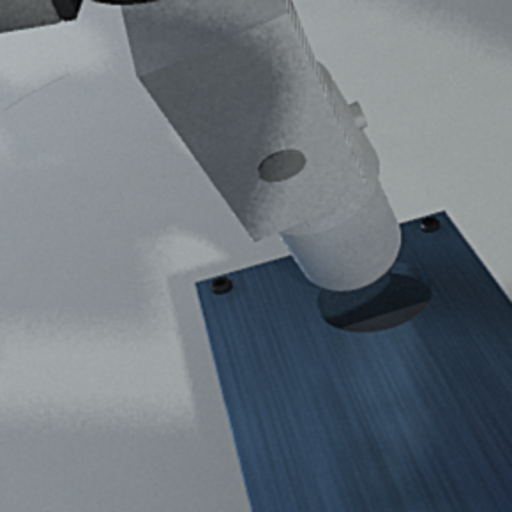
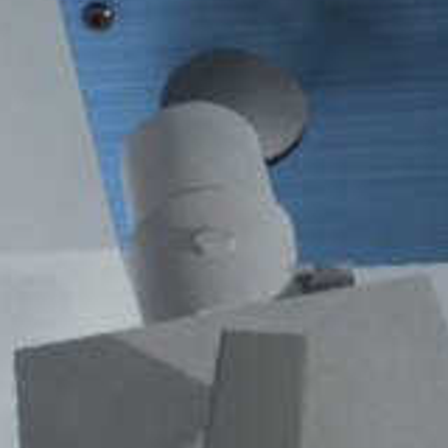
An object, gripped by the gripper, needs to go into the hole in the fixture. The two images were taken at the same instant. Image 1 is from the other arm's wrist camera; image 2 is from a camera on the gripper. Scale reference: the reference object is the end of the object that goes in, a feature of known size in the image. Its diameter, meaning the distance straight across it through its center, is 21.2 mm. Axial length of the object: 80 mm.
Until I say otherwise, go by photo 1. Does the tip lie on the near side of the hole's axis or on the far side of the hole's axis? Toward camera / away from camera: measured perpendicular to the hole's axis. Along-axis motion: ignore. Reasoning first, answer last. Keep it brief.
Photo 1: tip at (351, 249), hole at (374, 295)
Photo 2: tip at (189, 150), hole at (233, 113)
Let g be the gap along the axis, d the offset away from photo 1's camera, and s the offset to the right in photo 1
s ≈ -2.4 mm
In photo 1 it looks 9.8 mm out along the axis: 0.81 g + 0.58 d + 0.01 s = 9.8
In photo 2 it looks -5.8 mm across the axis (right is positive): -0.99 d - 0.12 s = -5.8
Solving: g = 7.7 mm, d = 6.1 mm
Answer: Far side

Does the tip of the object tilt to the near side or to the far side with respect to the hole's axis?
Far side

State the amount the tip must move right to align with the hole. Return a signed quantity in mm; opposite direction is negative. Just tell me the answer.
2.4

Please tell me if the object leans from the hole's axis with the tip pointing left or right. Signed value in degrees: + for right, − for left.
10

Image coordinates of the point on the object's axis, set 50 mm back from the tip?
(233, 31)

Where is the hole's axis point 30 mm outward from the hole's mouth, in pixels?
(343, 156)

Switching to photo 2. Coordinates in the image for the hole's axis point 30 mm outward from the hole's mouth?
(213, 232)

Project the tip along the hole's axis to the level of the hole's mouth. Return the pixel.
(194, 123)

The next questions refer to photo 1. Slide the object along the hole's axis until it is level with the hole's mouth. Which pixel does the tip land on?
(359, 280)
